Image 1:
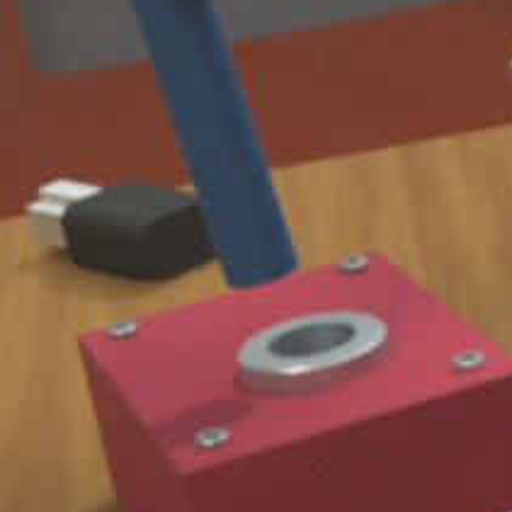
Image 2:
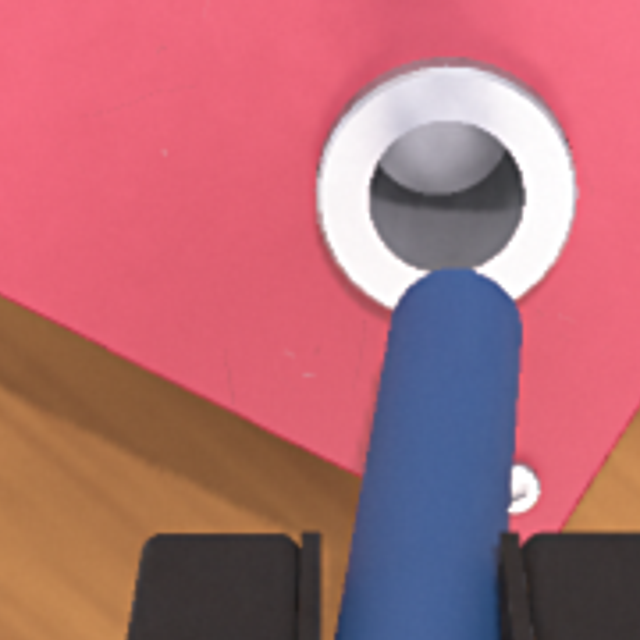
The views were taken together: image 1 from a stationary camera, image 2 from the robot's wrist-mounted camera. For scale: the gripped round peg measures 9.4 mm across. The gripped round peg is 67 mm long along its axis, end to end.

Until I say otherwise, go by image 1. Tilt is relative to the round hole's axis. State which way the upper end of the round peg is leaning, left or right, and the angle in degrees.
Left, 6 degrees

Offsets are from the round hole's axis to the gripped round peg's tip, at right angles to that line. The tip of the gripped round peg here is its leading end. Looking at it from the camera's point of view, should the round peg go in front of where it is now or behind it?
behind

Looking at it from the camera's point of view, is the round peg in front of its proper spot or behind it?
front
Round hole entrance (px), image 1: (311, 339)
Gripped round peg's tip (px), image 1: (262, 273)
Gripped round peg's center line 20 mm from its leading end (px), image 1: (213, 126)
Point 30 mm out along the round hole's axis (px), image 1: (265, 120)
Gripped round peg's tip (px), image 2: (456, 330)
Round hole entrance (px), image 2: (446, 198)
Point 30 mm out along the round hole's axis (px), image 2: (462, 338)
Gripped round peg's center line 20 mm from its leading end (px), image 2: (441, 453)
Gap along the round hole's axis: 12 mm
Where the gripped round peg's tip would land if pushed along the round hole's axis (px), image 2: (450, 277)
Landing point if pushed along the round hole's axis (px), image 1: (281, 357)

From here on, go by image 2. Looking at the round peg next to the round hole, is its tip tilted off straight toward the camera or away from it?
Its tip is tilted off toward the camera.

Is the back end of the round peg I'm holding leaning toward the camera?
No.
